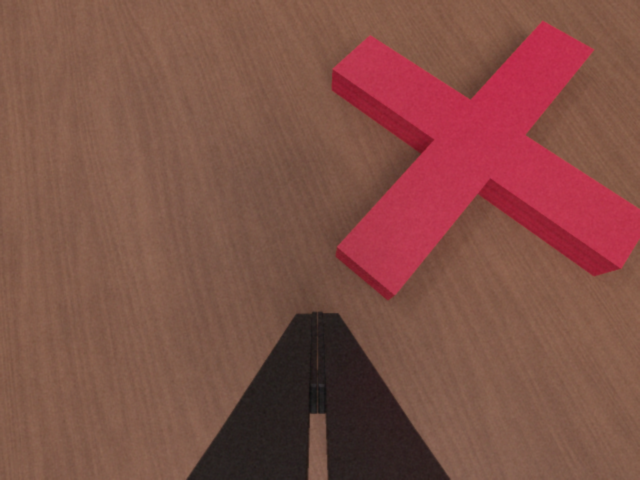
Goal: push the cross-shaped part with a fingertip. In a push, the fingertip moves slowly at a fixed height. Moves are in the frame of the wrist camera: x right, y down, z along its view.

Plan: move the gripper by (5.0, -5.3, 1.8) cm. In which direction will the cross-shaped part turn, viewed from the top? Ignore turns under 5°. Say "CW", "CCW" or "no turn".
no turn

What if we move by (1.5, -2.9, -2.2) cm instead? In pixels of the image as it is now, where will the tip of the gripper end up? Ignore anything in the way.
(368, 240)

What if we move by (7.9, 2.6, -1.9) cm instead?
(577, 423)

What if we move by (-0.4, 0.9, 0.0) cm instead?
(307, 346)
